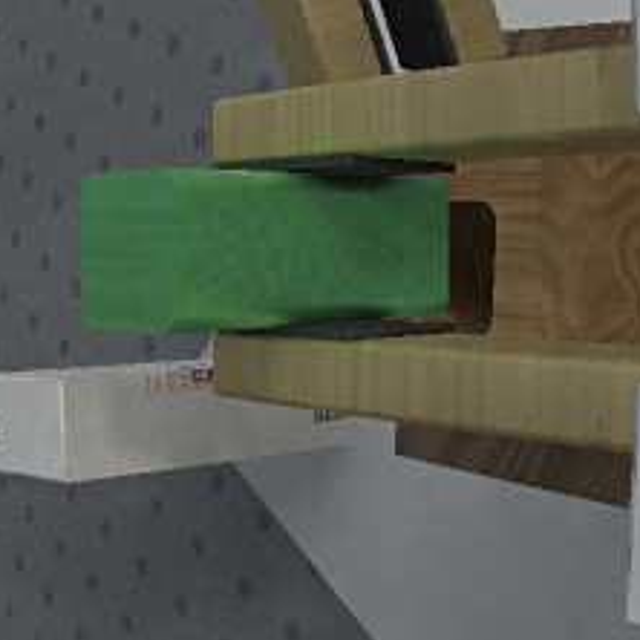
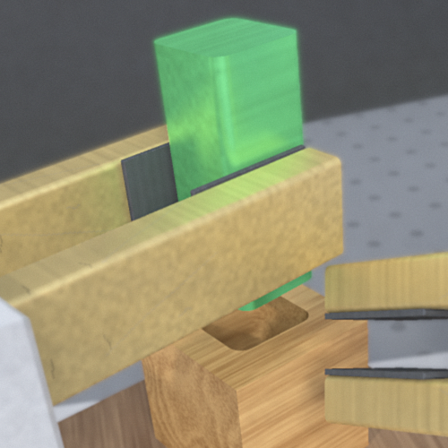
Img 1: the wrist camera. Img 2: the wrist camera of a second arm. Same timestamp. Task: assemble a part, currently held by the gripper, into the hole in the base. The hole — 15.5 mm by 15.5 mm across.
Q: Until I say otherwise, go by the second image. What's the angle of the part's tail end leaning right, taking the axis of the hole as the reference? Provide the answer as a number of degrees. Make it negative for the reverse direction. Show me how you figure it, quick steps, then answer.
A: Tip at [251, 278]
30 mm back along its center line: [230, 87]
If it were straight, that would be at [234, 87]
The difference has a component of 3.6 px left
At about 7.34 px/mm, that's 3.6 / 7.34 = 0.5 mm
Its tail end leans asin(0.5 / 30) = 1° that way, so its tip points right
Answer: -1
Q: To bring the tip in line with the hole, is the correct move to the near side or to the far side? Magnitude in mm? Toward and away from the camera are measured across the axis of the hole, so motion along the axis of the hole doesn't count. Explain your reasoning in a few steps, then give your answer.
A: The second image: tip at [251, 278], hole at [248, 315]
The first image: tip at [397, 246], hole at [441, 266]
Let g be the gap along the axis, d the offset away from the second image's camera, and s the offset to the right in the second image
s ≈ 1.1 mm
In the second image it looks 5.7 mm out along the axis: 0.85 g + 0.53 d = 5.7
In the first image it looks -2.4 mm across the axis (down is positive): 0.77 d - 0.64 s = -2.4
Solving: g = 8.1 mm, d = -2.2 mm
Answer: 2.2 mm to the far side
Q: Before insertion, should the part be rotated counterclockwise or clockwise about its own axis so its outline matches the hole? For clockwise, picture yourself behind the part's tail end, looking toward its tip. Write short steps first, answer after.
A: Across its tip, its midline runs from [215, 297] to [285, 260]
Matched to the hole, that would run from [213, 296] to [287, 261]
So it's rolled about 3° counterclockwise
Answer: Clockwise
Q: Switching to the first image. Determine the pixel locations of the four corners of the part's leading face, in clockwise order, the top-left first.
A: [349, 182], [447, 177], [449, 314], [351, 309]
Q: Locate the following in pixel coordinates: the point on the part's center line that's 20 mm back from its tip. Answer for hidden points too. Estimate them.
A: [263, 248]
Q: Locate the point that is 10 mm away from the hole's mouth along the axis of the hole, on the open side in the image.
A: [383, 267]
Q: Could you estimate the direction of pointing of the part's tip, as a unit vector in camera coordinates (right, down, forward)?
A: [0.80, -0.01, 0.59]
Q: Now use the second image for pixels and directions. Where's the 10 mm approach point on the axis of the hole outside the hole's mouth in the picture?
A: [242, 262]
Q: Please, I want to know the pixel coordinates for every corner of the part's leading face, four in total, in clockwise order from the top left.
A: [185, 281], [255, 247], [317, 275], [246, 314]
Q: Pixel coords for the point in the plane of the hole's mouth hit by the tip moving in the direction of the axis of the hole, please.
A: [255, 322]
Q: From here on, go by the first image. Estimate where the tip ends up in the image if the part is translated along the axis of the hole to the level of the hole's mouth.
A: [445, 246]
